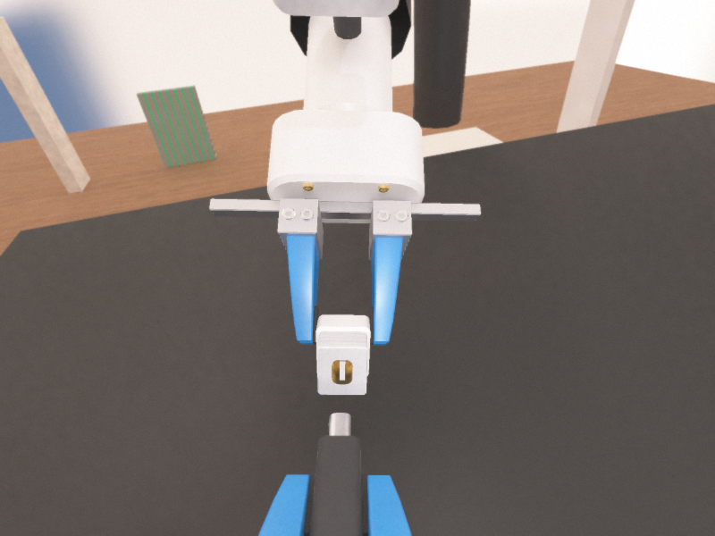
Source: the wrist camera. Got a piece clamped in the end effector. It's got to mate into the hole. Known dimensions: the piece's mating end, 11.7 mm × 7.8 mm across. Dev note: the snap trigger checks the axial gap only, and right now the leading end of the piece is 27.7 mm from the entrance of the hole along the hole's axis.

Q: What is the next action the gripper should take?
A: It's lined up and straight, so guide it straight in.
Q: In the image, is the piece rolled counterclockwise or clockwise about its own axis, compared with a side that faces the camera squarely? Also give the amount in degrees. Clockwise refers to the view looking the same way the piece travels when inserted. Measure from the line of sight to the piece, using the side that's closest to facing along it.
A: 1.3 degrees counterclockwise
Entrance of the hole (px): (342, 372)
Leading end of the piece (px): (340, 425)
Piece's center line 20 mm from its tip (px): (338, 478)
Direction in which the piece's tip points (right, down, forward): [-0.01, -0.40, 0.92]
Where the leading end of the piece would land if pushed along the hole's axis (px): (342, 372)
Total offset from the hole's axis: 0.03 cm
